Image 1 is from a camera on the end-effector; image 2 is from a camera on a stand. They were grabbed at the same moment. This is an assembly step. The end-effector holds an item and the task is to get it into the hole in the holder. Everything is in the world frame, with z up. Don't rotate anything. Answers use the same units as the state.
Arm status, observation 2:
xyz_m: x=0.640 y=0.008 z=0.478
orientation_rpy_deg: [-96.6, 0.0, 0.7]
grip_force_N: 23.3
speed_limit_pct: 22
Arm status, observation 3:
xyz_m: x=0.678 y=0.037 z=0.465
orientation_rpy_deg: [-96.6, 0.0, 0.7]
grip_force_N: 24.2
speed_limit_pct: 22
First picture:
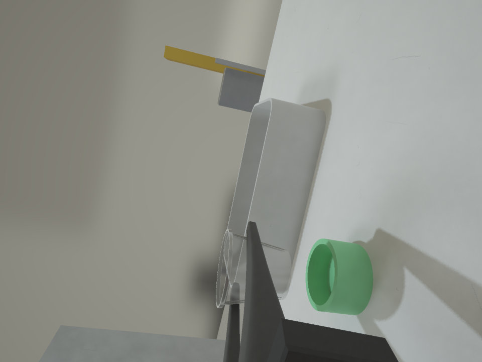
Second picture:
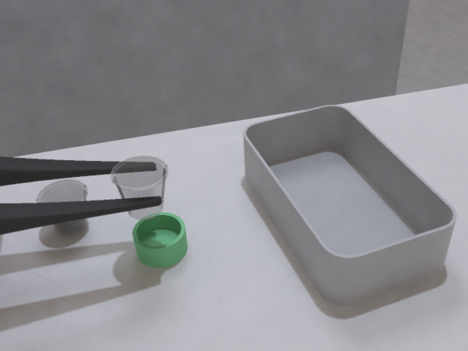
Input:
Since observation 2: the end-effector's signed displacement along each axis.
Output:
x=0.038 y=0.029 z=-0.013
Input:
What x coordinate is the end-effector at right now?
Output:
0.678
